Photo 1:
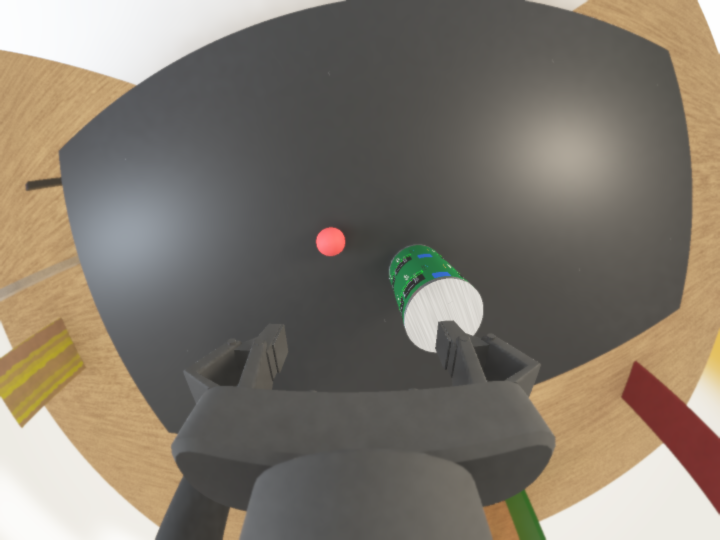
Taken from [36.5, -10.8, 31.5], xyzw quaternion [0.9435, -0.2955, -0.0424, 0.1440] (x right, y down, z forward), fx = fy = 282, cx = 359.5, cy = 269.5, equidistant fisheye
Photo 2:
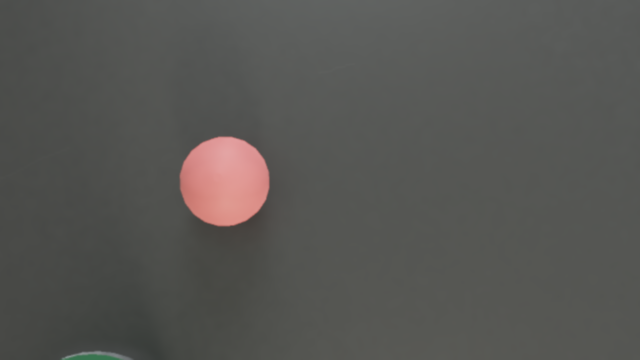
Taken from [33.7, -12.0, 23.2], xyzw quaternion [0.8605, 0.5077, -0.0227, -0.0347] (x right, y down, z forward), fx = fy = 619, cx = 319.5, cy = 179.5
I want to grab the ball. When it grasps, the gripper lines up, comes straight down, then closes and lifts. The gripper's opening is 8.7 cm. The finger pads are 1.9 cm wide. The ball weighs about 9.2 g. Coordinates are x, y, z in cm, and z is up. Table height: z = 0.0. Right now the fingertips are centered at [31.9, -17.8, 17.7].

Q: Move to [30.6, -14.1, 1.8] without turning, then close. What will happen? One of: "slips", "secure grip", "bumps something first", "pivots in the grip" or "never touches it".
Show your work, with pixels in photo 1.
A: Open fingertips: [291, 243] and [370, 241]
Their height above the table: 1.8 cm
Way in: clear.
The fingers overlap it by 1.3 cm from their tips.
Width at the pads: 3.0 cm
Once gripped, the pads press on it about 10° from head-on.
Weight: about 9.2 g
Center of mass: [330, 241], 0.0 cm horizontally from the middle of where it's gripped
The pads can hold that.
Answer: secure grip

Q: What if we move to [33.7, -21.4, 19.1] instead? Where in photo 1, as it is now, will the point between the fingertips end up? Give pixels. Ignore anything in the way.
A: [423, 378]

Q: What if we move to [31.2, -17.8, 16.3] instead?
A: [351, 331]

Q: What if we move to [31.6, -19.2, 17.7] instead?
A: [370, 357]

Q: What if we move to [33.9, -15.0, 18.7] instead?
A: [363, 288]
